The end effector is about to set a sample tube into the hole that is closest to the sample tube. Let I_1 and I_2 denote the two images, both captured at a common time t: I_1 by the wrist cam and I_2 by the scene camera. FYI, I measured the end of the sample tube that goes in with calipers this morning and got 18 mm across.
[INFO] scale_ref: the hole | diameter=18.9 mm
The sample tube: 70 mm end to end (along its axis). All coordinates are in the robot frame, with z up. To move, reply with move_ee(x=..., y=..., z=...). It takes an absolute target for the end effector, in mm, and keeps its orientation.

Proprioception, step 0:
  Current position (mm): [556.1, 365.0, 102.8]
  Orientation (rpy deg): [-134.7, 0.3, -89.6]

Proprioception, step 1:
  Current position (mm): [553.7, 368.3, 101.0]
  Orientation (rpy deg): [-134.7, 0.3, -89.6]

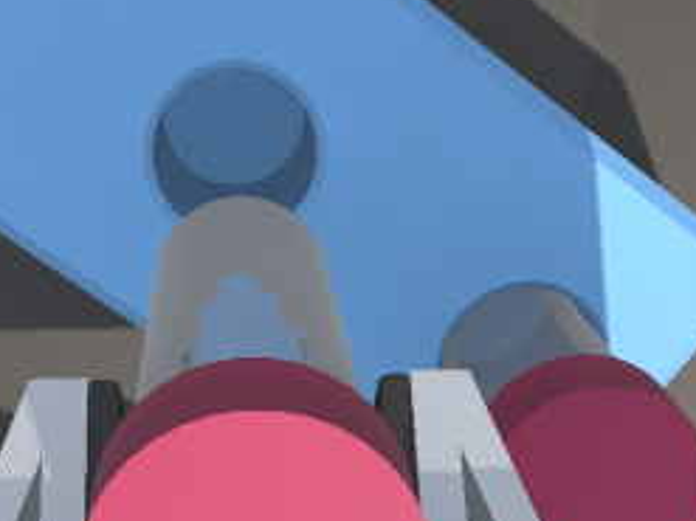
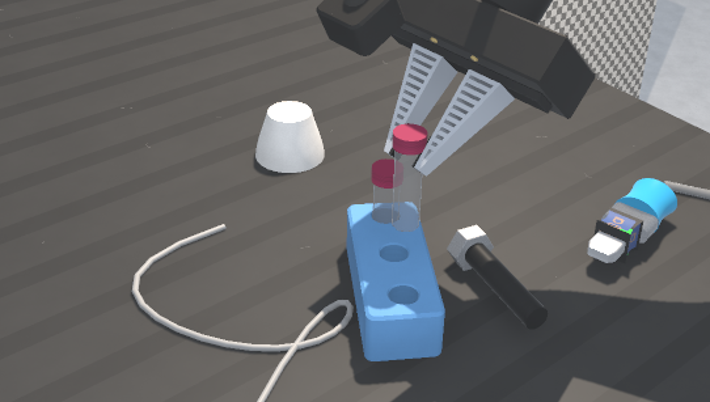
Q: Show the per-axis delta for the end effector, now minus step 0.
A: [-2.4, 3.3, -1.8]
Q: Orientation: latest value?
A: [-134.7, 0.3, -89.6]
